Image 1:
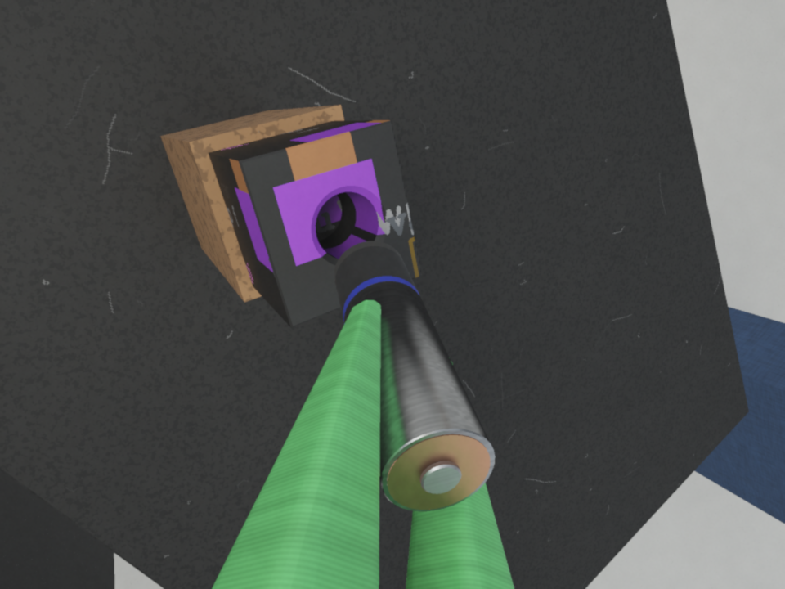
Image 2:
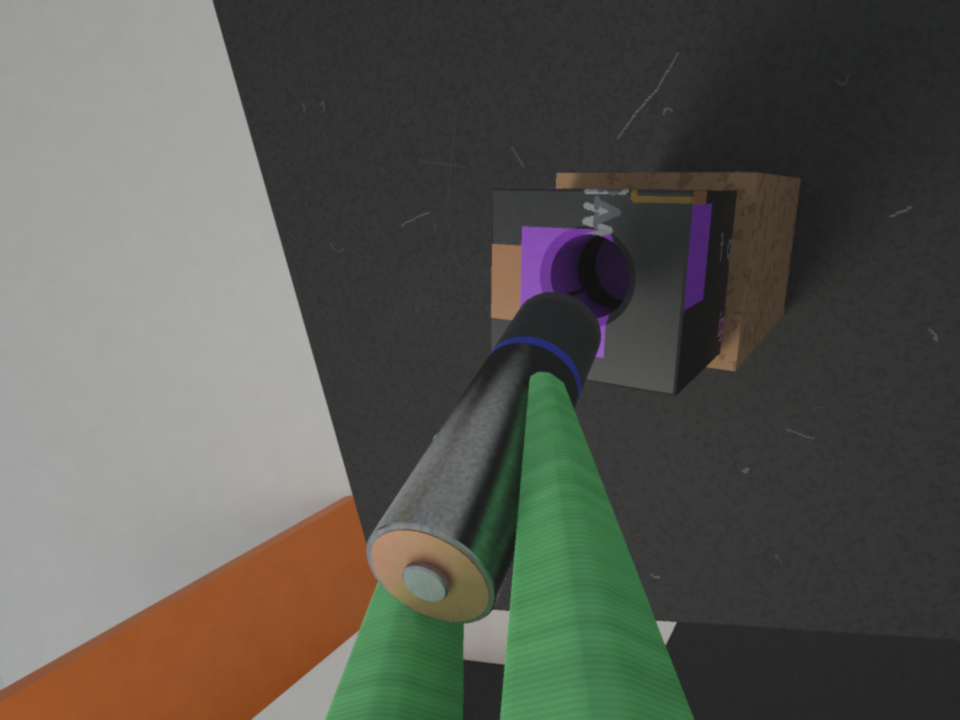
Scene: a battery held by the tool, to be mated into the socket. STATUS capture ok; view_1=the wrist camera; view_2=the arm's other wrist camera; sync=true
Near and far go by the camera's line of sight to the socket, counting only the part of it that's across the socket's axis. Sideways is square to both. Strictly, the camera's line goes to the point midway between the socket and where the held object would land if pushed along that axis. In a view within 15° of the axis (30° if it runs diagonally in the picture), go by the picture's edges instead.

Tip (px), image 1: [369, 272]
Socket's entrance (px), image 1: [350, 227]
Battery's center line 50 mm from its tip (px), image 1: [416, 406]
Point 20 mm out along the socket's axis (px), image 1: [379, 239]
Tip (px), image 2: [557, 330]
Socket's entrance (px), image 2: [585, 278]
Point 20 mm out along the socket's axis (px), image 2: [549, 288]
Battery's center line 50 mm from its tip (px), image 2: [470, 497]
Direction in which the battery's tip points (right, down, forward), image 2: [0.34, -0.51, 0.78]
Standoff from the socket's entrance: 26.6 mm
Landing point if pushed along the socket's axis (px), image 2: [604, 311]
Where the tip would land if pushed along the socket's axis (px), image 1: [331, 251]

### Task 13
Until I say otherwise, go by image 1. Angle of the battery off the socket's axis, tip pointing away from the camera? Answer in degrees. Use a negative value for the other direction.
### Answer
7

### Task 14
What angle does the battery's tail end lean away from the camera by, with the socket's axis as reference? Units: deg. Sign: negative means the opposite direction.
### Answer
-7

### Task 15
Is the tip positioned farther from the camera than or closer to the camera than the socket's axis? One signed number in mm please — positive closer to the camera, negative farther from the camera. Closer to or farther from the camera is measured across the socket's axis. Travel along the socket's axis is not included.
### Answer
2.1

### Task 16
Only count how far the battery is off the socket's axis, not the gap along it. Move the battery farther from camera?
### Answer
Yes

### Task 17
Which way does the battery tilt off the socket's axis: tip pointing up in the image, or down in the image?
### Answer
Up

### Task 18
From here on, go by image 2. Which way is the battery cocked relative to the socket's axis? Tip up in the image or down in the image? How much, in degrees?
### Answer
Up, 20°

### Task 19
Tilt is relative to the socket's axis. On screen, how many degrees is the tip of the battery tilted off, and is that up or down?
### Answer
20°, up
